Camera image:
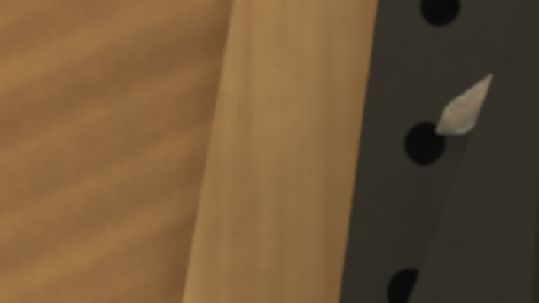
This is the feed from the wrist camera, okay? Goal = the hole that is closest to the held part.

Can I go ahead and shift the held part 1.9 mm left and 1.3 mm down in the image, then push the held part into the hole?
Not yet. Swing the held part's rear end 32° left and 11° down in the image, pivoting on its leading end. Then make that move, and guide it straight in.
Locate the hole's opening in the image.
(425, 143)
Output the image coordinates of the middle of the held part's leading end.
(438, 131)
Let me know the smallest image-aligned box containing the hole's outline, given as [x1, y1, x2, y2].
[403, 121, 446, 165]
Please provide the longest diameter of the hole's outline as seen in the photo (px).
44
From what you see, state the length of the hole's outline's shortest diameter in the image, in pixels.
42
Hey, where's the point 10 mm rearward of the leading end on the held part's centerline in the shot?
(472, 107)
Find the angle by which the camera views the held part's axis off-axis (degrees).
29
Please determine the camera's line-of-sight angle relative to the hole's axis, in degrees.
11
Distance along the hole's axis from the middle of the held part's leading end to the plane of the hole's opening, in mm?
Can't tell exactly when looking along the axis: about 0 to 10 mm. A side view would help.
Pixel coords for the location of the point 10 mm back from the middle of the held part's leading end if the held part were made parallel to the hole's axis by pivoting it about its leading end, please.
(426, 121)
